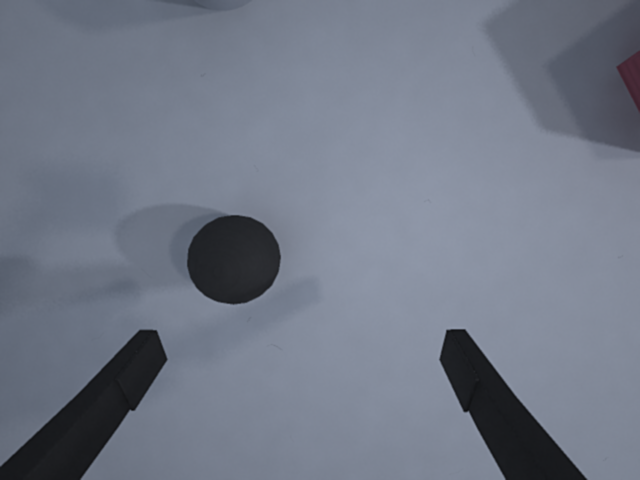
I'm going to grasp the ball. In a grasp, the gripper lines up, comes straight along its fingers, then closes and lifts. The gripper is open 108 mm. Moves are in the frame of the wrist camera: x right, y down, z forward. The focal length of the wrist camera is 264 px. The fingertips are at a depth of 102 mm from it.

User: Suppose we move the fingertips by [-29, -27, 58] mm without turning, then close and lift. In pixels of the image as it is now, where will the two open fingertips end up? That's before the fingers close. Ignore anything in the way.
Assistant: [172, 263] and [349, 262]

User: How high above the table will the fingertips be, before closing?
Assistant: 12 mm

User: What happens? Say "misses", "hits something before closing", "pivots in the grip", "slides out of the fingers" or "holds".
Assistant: holds
